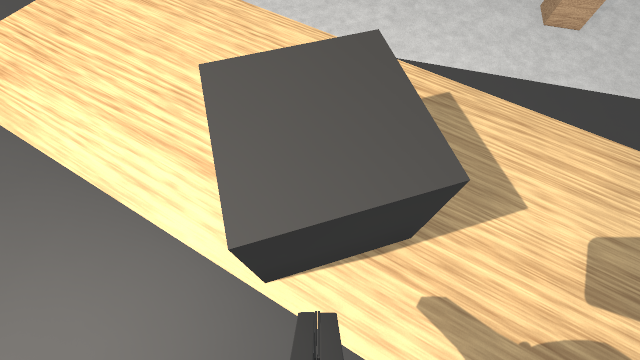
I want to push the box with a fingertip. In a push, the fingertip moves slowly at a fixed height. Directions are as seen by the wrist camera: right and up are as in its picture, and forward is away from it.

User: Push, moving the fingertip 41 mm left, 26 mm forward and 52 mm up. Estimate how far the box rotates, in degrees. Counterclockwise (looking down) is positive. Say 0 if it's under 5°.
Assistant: -25

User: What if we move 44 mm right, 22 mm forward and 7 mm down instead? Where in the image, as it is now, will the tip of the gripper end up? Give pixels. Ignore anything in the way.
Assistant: (416, 309)

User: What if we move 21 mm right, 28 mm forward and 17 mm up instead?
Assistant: (363, 253)

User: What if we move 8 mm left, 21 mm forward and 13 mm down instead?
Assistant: (299, 325)

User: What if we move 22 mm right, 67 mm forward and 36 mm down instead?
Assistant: (355, 326)

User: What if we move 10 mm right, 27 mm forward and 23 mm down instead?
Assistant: (339, 340)

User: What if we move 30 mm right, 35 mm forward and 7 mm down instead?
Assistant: (379, 298)
